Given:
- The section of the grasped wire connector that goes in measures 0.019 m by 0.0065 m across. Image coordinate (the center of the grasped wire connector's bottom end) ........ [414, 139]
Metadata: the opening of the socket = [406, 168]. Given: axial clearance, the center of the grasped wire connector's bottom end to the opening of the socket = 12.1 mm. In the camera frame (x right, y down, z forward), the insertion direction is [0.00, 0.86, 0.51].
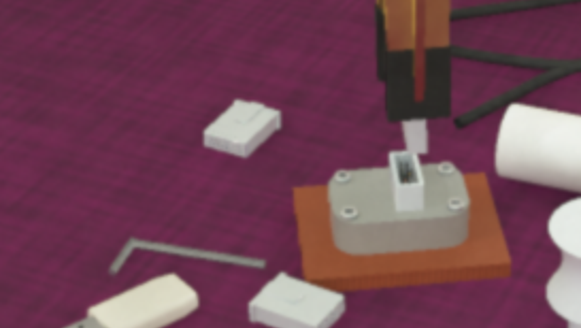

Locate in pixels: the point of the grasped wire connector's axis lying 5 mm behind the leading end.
[414, 127]
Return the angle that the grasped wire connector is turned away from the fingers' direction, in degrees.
0
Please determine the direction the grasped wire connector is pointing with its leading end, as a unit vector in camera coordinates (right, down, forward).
[0.01, 0.86, 0.50]
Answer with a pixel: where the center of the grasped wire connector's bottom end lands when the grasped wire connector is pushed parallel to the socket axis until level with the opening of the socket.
[414, 168]
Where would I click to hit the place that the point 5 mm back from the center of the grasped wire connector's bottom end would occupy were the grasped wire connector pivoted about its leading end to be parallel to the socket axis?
[414, 127]
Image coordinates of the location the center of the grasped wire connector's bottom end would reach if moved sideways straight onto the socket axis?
[405, 140]
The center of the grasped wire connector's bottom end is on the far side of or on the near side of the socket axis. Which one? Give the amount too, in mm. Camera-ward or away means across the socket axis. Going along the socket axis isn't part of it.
0 mm
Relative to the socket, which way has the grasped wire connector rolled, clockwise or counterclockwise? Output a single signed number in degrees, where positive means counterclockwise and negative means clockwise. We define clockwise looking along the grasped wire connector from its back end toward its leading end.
-2
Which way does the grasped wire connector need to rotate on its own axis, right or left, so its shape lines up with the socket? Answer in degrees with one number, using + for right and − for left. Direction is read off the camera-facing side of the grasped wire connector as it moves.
2
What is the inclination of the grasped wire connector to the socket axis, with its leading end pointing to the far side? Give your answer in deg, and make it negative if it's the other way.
0
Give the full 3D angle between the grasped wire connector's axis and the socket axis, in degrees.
1
